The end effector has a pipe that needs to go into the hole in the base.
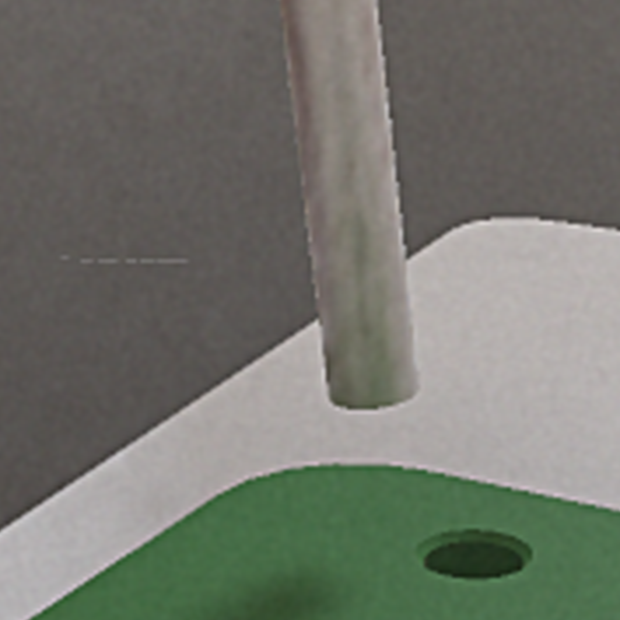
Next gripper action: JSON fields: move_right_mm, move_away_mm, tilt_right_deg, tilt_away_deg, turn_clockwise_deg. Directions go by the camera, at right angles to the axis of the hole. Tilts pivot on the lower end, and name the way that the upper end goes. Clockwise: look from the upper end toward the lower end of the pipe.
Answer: {"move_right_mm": 6.8, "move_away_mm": -3.3, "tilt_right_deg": 6, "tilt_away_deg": 0, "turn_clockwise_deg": 0}

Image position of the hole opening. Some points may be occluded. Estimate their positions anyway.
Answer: (473, 553)

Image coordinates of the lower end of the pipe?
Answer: (373, 392)

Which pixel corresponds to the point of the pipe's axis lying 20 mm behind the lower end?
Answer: (340, 103)

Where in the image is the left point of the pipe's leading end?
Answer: (328, 396)

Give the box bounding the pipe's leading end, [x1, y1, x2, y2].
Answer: [328, 375, 419, 409]

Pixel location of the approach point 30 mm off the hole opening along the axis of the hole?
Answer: (480, 119)

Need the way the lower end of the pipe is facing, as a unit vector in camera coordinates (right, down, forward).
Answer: [0.10, 0.94, 0.33]

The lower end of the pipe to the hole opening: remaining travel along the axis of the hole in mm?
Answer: 10.2 mm

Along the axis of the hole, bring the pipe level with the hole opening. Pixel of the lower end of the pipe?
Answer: (373, 532)
